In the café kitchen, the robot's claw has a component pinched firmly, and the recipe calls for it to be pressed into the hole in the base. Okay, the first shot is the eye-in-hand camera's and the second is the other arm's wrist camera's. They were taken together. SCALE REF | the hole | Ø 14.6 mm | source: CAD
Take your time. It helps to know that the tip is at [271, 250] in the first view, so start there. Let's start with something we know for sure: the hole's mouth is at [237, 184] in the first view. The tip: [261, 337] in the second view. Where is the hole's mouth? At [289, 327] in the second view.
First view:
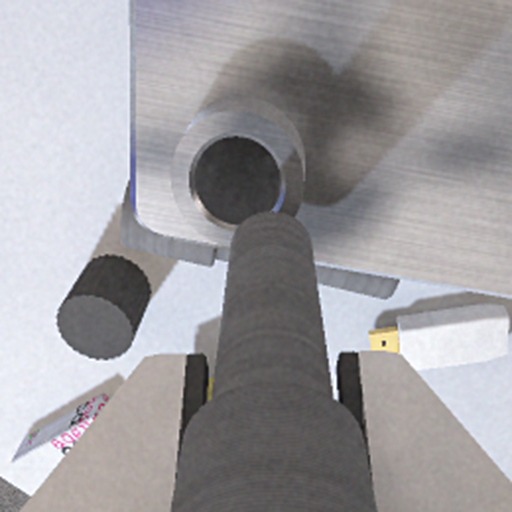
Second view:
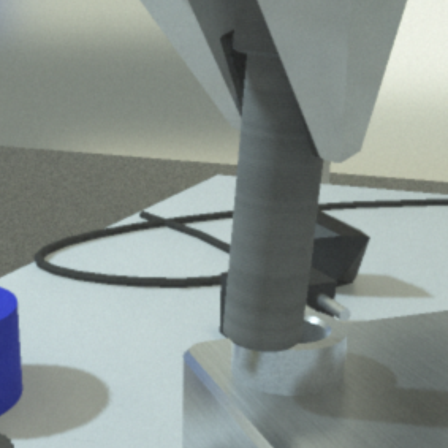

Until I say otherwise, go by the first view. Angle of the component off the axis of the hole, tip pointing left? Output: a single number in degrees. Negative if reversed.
+3
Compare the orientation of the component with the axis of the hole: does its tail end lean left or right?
Right
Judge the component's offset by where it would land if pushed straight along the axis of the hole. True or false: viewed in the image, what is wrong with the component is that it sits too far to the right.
True
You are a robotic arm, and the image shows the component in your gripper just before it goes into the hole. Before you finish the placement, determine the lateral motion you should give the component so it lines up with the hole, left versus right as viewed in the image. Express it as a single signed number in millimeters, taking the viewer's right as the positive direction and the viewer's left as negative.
-7.7 mm
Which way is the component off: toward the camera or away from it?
Away from the camera, 9.1 mm.
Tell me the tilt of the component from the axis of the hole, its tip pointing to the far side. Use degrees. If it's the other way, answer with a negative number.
+2
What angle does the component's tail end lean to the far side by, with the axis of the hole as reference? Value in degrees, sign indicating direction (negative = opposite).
-2
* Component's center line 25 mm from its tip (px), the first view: [271, 324]
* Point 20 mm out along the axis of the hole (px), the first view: [222, 237]
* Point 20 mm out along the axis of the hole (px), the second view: [294, 229]
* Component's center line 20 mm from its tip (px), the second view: [272, 233]
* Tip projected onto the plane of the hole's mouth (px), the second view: [261, 347]
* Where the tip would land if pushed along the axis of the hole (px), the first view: [271, 244]
